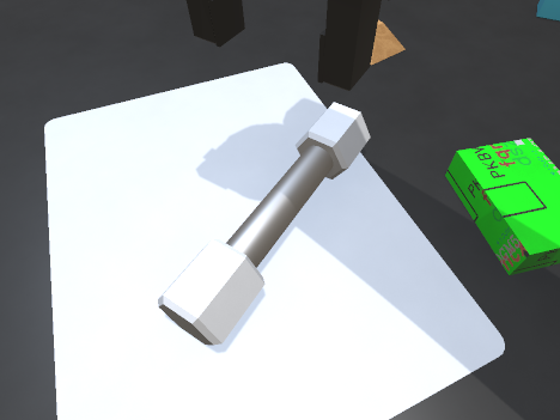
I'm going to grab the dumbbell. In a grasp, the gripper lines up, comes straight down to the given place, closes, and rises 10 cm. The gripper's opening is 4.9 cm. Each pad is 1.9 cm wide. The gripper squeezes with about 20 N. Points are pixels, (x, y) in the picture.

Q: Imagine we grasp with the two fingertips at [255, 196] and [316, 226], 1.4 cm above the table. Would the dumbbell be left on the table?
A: No
